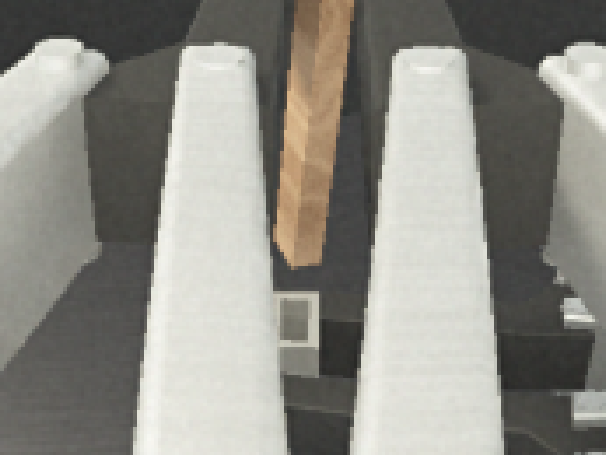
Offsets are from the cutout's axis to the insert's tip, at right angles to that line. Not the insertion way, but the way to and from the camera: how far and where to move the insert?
3.6 mm farther from the camera

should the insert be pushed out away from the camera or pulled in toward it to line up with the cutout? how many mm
pushed out away from the camera, 3.6 mm

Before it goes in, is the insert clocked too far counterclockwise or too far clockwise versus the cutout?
counterclockwise

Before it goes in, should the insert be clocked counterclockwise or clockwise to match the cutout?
clockwise

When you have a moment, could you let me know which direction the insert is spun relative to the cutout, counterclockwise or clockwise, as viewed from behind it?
Counterclockwise

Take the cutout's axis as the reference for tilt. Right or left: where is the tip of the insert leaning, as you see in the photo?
left

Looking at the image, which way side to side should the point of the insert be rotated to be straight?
Right
